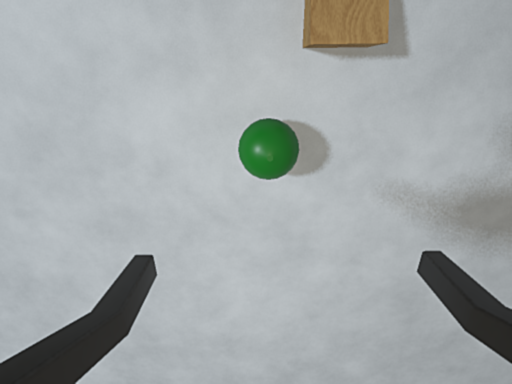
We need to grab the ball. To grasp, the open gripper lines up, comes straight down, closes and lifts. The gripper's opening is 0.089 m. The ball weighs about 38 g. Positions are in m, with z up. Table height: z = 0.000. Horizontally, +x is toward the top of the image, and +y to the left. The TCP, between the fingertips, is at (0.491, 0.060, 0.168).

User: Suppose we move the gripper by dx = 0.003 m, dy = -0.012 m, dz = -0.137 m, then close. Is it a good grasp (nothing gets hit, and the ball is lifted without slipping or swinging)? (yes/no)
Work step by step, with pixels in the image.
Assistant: Open fingertips: (228, 149) and (340, 148)
Their height above the table: 0.031 m
Way in: clear.
The fingers overlap it by 0.019 m from their tips.
Width at the pads: 0.047 m
Once gripped, the pads press on it about 10° from head-on.
Weight: about 38 g
Center of mass: (268, 149), 0.002 m horizontally from the middle of where it's gripped
The pads can hold that.
Answer: yes

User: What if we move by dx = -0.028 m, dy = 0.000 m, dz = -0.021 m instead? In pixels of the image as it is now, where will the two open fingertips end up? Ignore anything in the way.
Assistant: (180, 284) and (378, 282)

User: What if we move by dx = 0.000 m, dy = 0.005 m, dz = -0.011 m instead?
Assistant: (153, 245) and (390, 242)
